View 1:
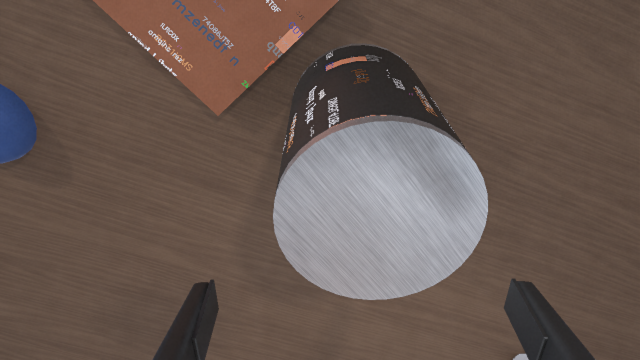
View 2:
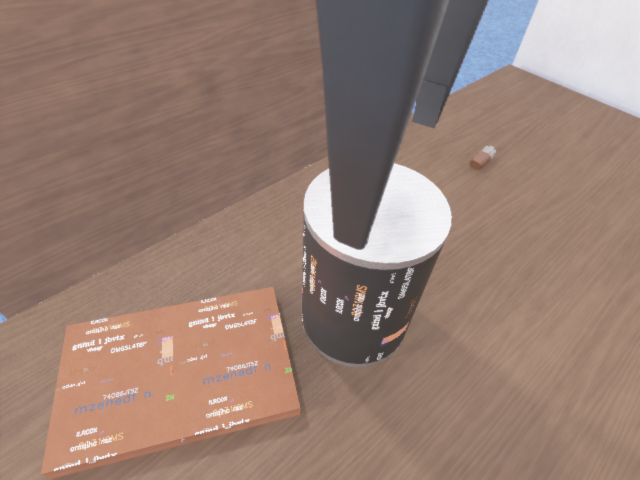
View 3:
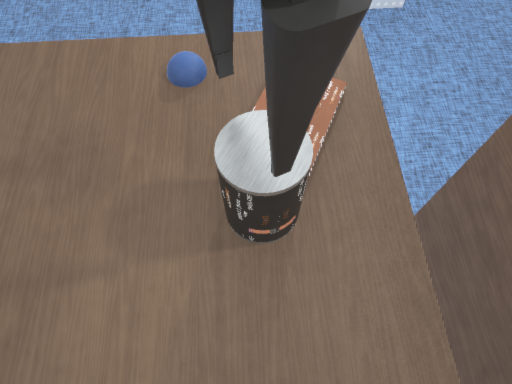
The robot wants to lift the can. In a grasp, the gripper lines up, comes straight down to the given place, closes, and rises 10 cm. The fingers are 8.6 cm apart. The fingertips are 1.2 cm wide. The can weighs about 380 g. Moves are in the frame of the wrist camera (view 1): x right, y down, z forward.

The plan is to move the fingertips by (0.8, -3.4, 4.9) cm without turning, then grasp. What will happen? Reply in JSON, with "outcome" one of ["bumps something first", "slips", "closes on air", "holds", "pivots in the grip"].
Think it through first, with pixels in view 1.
Open fingertips: (263, 180) and (474, 179)
Their height above the table: 8.0 cm
Way in: clear.
The fingers overlap it by 3.0 cm from their tips.
Width at the pads: 7.3 cm
Once gripped, the pads press on it head-on.
Weight: about 380 g
Center of mass: (365, 152), 0.0 cm horizontally from the middle of where it's gripped
The pads can hold that.
Answer: {"outcome": "holds"}
